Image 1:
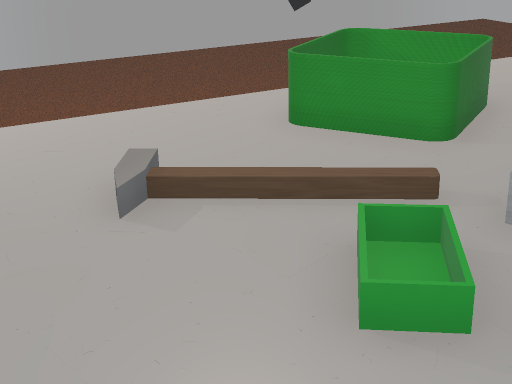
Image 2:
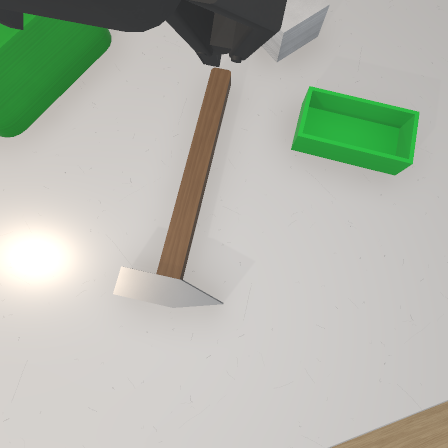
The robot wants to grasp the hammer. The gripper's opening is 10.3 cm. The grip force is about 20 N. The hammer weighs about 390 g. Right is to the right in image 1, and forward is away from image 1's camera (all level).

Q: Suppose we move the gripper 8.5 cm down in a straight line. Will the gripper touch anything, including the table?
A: No
